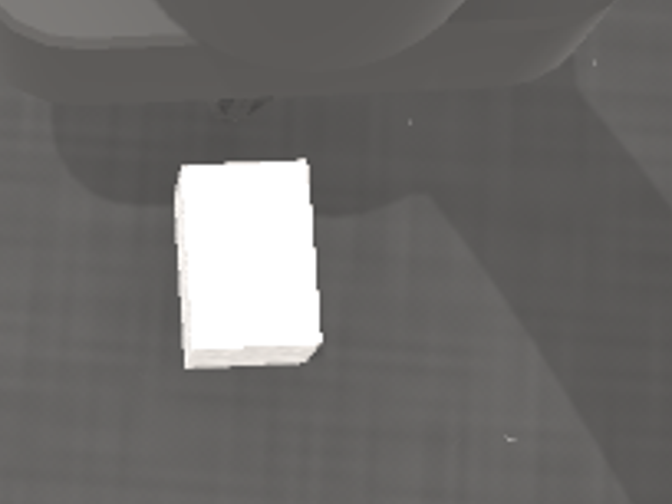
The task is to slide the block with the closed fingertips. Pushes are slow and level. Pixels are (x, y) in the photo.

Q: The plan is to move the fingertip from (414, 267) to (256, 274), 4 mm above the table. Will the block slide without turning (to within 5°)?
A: Yes
